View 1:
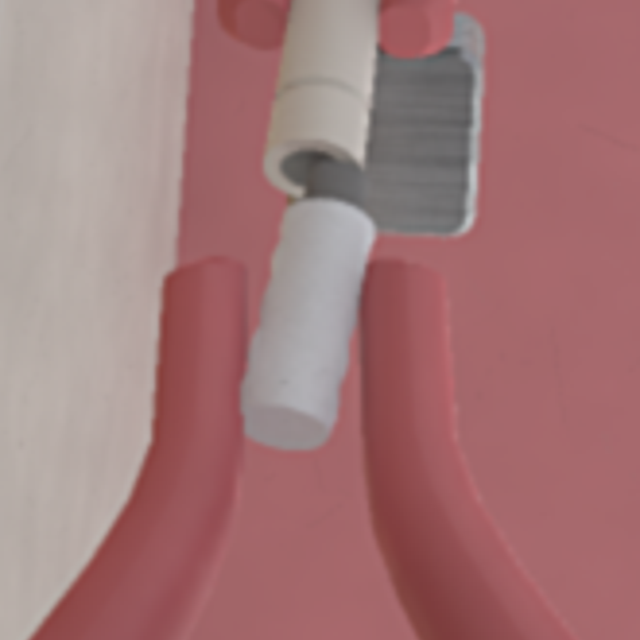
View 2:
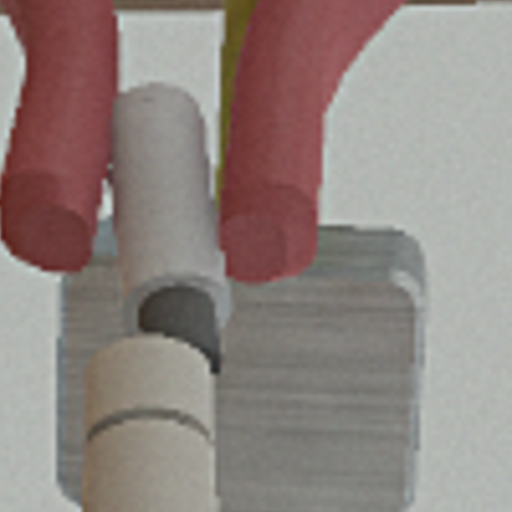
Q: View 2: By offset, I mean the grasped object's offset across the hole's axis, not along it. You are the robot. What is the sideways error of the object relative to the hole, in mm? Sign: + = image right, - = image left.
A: +3 mm
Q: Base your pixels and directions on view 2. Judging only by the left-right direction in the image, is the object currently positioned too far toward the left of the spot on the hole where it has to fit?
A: No
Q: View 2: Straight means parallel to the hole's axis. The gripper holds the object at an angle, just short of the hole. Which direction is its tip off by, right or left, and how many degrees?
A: Right, 4.0 degrees
